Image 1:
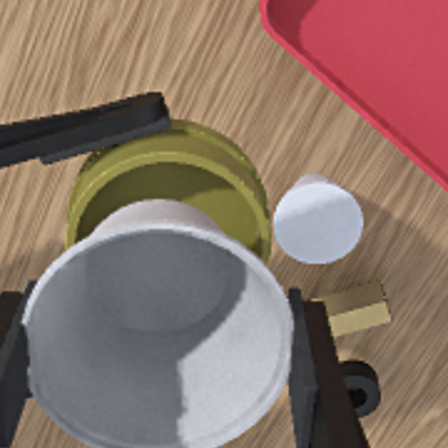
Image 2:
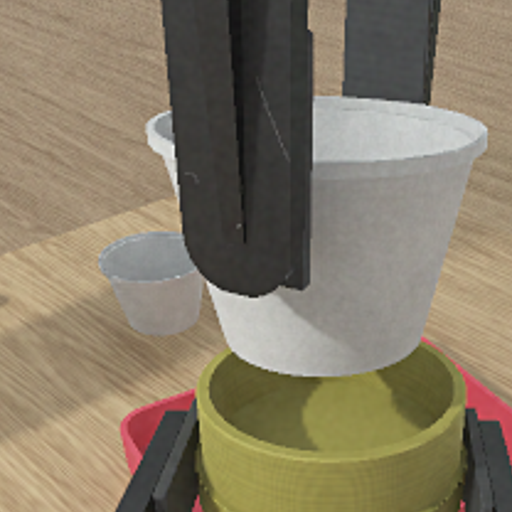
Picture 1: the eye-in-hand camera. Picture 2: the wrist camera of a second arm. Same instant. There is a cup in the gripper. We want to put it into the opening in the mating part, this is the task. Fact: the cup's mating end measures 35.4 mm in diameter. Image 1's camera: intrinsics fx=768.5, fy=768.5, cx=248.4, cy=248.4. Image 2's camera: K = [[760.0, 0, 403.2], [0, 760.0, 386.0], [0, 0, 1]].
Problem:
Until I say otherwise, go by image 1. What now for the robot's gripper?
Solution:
It's lined up and straight, so guide it straight in.
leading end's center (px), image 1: (159, 269)
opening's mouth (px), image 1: (169, 250)
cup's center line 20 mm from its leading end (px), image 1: (159, 309)
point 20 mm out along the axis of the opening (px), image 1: (169, 288)
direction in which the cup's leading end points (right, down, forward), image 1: [-0.11, -0.41, 0.91]
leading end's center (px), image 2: (324, 330)
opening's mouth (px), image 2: (333, 380)
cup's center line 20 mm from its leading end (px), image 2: (322, 223)
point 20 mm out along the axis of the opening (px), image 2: (333, 284)
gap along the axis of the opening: 1.19 cm
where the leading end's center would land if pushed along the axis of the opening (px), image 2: (325, 385)
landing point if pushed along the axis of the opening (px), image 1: (159, 247)

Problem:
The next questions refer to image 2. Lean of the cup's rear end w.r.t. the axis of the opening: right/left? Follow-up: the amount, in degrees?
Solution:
1° left

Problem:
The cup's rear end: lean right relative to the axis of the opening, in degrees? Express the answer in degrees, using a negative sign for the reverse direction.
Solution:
-1
